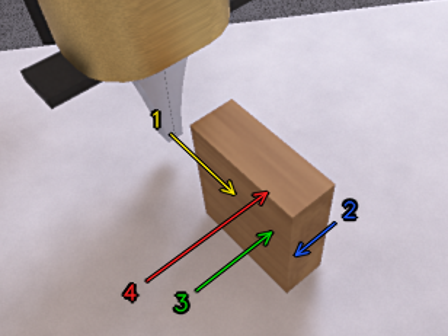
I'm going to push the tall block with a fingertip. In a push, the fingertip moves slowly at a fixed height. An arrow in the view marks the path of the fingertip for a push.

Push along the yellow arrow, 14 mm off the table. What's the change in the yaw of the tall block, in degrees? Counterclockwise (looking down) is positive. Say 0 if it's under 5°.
0
